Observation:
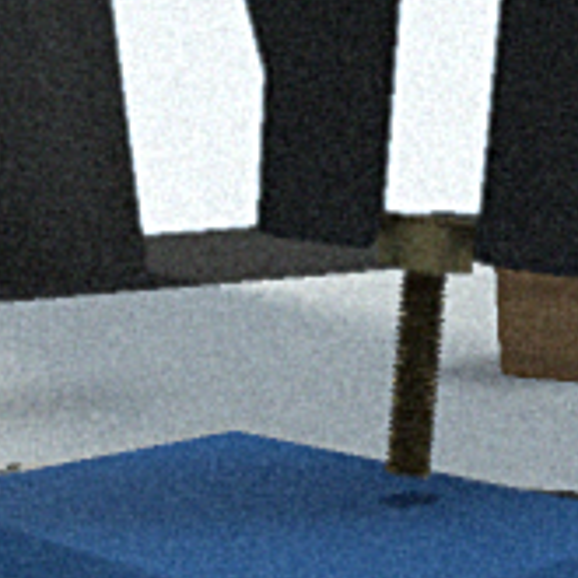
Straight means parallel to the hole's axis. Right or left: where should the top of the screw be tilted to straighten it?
left
